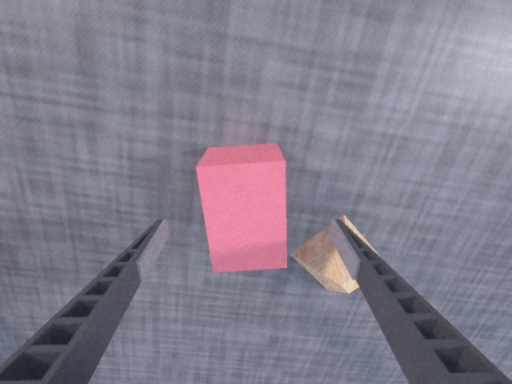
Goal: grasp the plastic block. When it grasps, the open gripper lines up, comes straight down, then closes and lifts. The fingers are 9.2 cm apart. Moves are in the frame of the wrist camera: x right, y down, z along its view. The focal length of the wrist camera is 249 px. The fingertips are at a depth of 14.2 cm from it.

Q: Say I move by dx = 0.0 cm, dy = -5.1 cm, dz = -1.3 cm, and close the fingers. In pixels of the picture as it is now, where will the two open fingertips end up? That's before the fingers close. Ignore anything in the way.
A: (159, 132) and (336, 133)

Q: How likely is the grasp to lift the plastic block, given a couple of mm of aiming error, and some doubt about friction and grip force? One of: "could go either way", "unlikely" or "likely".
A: unlikely

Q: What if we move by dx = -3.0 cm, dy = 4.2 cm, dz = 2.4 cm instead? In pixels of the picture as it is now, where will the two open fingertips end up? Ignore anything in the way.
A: (136, 285) and (274, 284)
